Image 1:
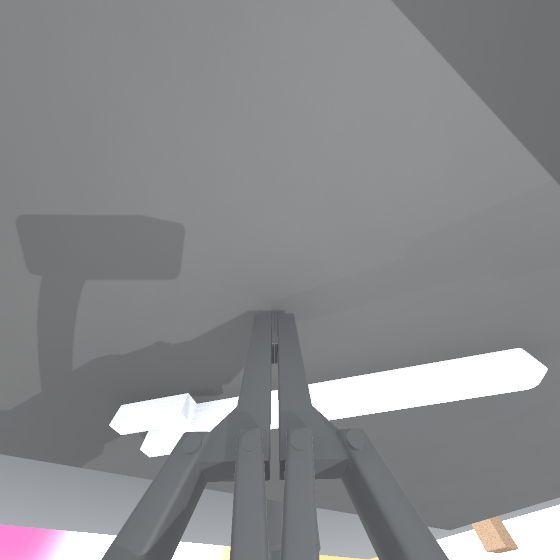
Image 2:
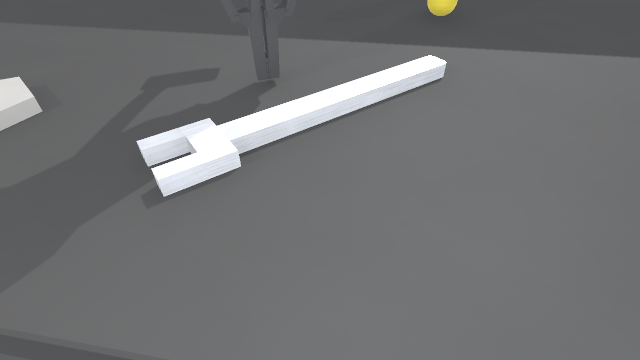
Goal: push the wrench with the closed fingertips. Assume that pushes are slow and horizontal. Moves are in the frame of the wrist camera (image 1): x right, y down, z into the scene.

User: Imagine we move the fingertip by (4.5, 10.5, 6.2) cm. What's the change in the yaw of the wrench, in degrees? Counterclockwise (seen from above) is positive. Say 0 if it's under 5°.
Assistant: -22
